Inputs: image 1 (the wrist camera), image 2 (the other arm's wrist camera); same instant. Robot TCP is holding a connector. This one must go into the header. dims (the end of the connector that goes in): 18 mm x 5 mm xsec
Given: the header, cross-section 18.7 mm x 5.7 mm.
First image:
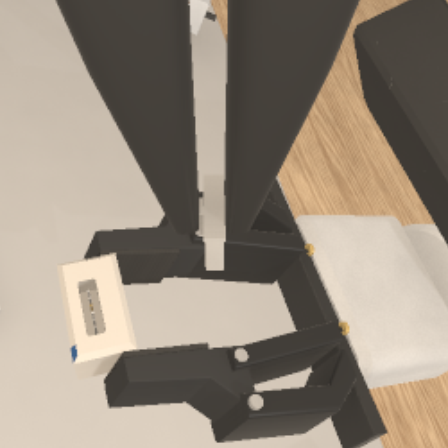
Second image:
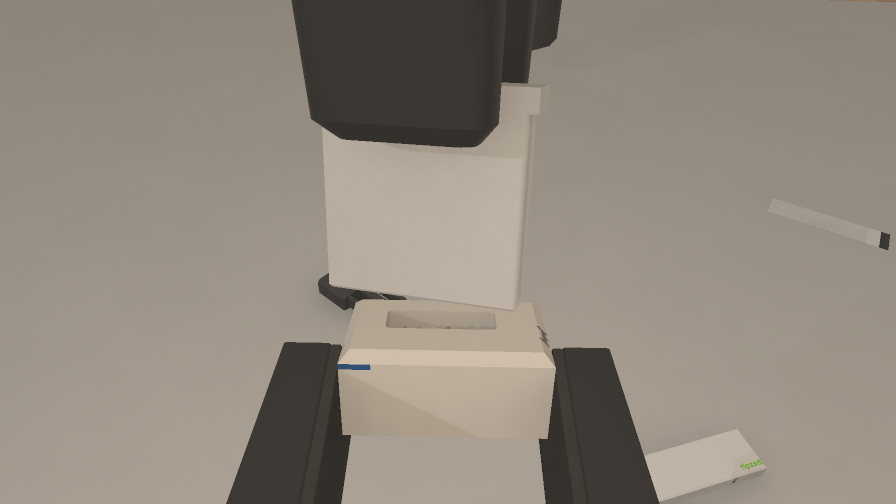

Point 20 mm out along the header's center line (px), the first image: (85, 275)
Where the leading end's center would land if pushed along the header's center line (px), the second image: (425, 489)
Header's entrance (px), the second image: (441, 319)
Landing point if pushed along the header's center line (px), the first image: (206, 284)
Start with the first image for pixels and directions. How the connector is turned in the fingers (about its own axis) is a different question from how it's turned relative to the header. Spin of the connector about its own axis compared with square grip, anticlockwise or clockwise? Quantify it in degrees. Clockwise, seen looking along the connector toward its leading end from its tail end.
0°
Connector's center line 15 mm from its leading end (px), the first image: (214, 213)
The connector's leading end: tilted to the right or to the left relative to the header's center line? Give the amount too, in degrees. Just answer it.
Right, 6°
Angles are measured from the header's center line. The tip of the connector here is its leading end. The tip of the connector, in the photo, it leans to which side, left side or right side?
right
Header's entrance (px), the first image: (91, 306)
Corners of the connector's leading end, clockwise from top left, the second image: (327, 287), (350, 269), (524, 292), (515, 313)
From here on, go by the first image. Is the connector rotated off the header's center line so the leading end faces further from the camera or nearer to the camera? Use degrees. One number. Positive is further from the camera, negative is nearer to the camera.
1
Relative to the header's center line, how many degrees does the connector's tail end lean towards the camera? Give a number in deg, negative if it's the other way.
1
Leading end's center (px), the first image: (214, 242)
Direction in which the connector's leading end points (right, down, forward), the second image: [-0.03, 0.94, 0.33]
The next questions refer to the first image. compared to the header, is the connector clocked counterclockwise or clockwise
clockwise
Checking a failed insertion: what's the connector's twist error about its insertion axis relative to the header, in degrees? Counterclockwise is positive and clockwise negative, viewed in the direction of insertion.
-16°
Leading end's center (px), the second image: (426, 289)
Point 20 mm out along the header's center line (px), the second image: (443, 210)
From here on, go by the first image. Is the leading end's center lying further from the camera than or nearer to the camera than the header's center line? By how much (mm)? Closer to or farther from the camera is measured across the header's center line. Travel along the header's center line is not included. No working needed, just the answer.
Further, 7.2 mm
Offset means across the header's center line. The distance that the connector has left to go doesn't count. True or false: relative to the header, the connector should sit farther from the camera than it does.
False
